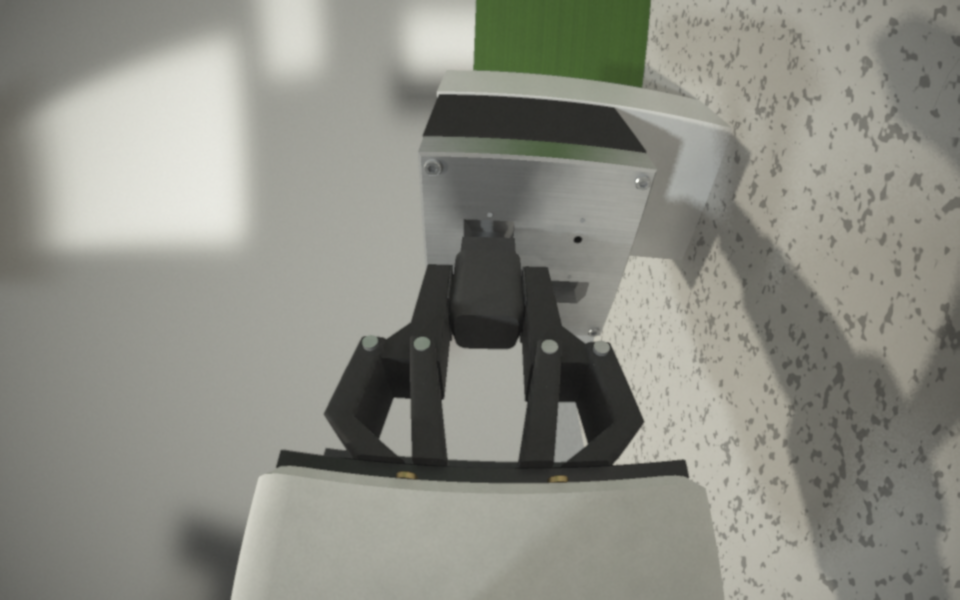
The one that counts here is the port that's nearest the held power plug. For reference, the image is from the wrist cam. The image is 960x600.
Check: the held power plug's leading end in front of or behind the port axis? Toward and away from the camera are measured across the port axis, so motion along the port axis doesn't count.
Behind
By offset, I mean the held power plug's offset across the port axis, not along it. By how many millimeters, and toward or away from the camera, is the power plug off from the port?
2 mm away from the camera.
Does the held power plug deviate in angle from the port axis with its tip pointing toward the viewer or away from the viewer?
Away
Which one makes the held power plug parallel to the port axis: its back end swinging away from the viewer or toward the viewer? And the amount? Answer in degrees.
2° away
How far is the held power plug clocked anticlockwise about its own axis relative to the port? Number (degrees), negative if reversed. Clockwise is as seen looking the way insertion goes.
2
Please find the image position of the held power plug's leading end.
(488, 251)
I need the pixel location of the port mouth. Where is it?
(488, 234)
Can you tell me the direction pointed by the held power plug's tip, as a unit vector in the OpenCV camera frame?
[0.03, -0.69, 0.72]
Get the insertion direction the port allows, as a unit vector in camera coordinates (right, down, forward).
[0.03, -0.72, 0.69]
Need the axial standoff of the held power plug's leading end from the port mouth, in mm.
8
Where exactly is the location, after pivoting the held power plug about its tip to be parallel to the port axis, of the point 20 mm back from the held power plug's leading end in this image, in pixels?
(487, 286)
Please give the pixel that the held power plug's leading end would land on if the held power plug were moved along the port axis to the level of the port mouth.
(488, 238)
